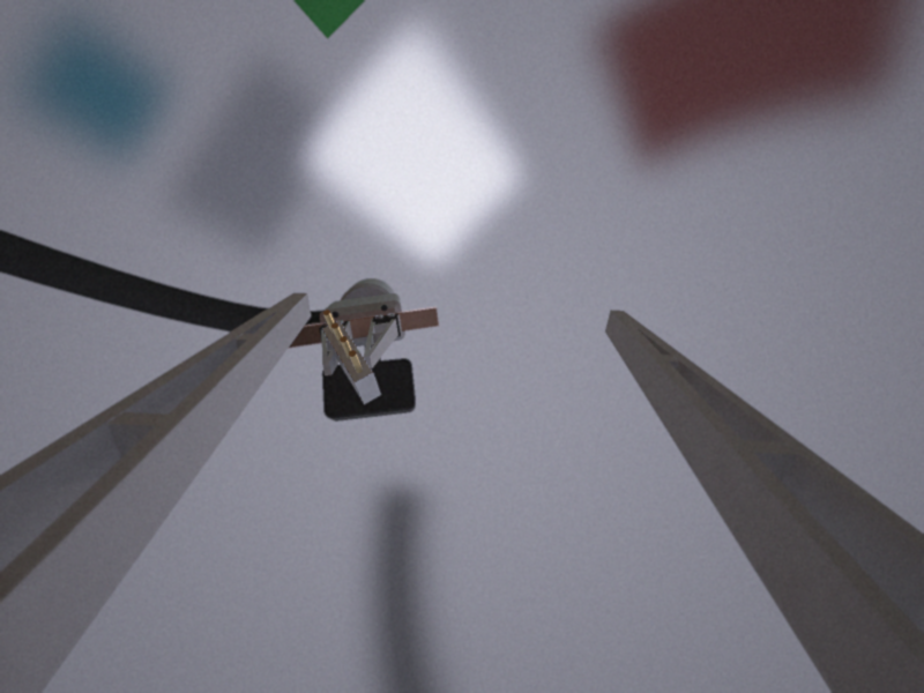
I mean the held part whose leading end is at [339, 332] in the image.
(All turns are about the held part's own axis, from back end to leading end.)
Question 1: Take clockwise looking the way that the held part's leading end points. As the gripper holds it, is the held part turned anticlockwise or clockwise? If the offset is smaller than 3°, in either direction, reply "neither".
clockwise
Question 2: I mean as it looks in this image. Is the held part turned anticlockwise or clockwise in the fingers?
anticlockwise
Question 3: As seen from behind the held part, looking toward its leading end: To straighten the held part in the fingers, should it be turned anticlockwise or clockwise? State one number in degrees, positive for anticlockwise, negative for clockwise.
23
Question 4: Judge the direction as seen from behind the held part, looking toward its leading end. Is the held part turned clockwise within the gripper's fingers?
yes
